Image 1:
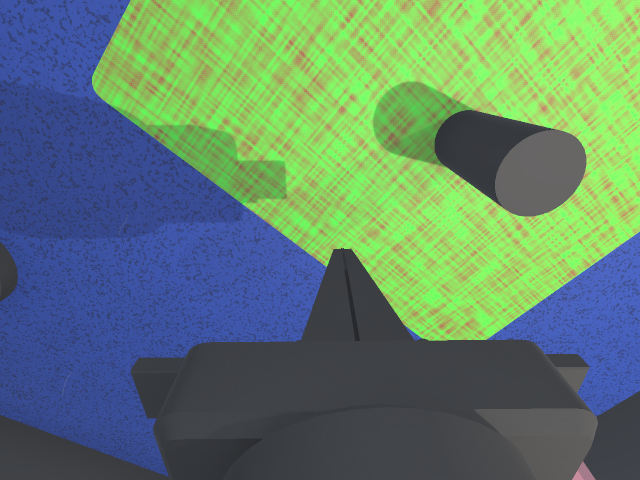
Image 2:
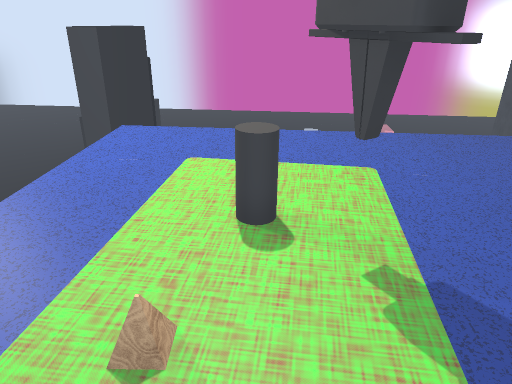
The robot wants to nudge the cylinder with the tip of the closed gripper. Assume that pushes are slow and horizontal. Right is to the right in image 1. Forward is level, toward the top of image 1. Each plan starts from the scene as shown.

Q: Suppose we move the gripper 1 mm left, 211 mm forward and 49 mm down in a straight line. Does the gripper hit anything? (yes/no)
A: no

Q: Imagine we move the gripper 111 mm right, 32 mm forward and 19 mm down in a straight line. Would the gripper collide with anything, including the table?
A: Yes

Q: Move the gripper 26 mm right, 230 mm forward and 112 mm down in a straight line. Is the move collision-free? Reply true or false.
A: false
